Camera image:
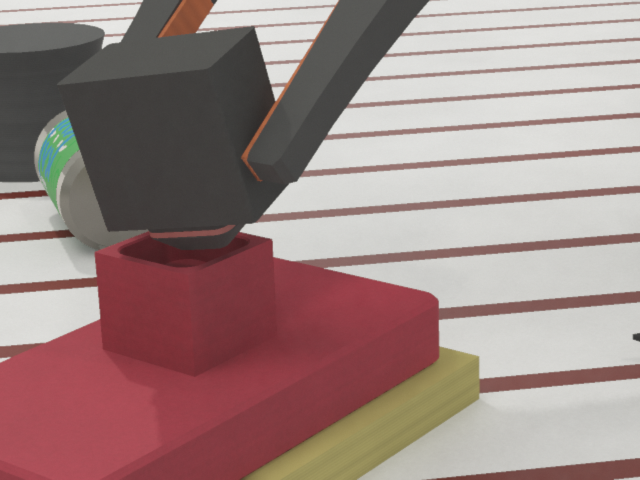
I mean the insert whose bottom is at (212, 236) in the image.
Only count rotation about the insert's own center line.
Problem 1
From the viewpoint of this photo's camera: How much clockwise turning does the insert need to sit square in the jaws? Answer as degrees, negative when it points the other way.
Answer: 15
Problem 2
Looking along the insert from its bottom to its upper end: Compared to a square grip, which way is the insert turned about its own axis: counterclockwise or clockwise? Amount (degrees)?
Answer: 15° clockwise
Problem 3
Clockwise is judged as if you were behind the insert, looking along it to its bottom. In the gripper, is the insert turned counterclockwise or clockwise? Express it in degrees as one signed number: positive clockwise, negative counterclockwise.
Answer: -15
